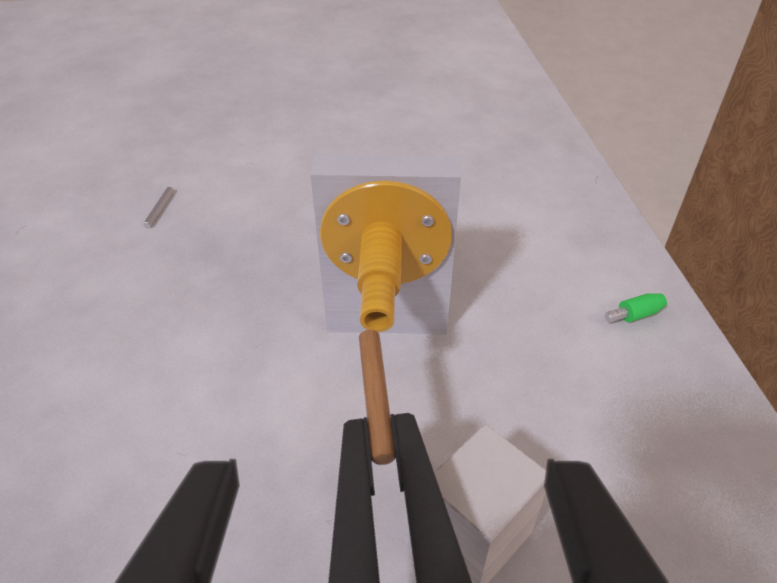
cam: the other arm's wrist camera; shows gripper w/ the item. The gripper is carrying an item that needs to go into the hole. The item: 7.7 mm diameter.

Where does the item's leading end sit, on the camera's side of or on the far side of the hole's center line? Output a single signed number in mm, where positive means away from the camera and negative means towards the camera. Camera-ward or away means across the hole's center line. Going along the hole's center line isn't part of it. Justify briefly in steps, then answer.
Tip at (369, 335), hole at (377, 320)
Gap along the axis ≈ 4.5 mm
Pushed straight in, it lands at (369, 326)
Its miss has a component of 6.2 px away from the camera
Scale that way ≈ 1.83 px/mm
Offset = 6.2 / 1.83 = 3.4 mm
Final answer: +3.4
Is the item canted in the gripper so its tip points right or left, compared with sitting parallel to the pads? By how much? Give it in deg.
0°
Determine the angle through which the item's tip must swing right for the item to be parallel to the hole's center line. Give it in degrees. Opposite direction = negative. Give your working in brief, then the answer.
Tip at (369, 335)
50 mm back along its center line: (383, 458)
If it were straight, that would be at (360, 457)
The difference has a component of 22.7 px right
At about 3.22 px/mm, that's 22.7 / 3.22 = 7.0 mm
Its tail end leans asin(7.0 / 50) = 8° that way, so its tip points left
Final answer: +8
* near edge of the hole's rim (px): (377, 311)
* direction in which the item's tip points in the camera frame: [-0.11, -0.72, 0.69]
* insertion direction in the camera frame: [0.03, -0.70, 0.71]
